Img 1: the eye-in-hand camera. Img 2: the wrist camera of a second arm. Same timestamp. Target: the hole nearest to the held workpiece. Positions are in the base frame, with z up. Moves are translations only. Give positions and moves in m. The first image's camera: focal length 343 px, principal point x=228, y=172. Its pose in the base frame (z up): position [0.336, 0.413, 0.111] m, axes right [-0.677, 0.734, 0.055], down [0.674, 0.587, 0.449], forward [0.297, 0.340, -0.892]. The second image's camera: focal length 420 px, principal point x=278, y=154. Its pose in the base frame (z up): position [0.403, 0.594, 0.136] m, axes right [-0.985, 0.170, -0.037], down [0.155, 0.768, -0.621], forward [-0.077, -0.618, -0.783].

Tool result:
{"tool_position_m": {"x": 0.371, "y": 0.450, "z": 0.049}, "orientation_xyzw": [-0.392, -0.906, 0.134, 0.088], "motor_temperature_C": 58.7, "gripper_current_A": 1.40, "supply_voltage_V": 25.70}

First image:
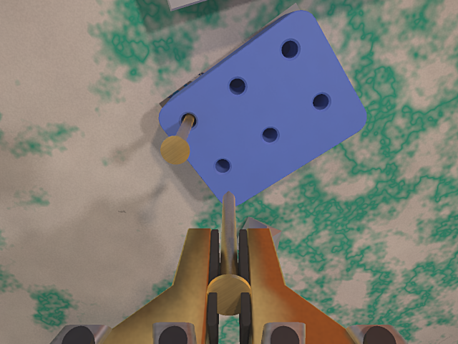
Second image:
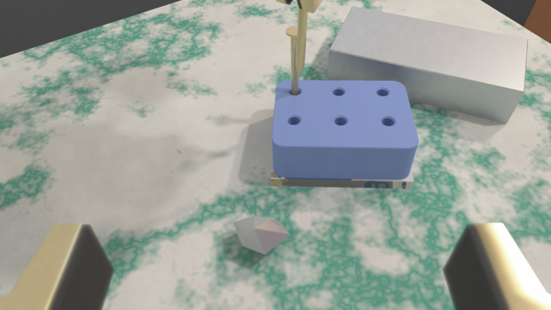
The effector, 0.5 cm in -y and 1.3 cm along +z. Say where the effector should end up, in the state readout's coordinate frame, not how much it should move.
{"x": 0.371, "y": 0.445, "z": 0.062}
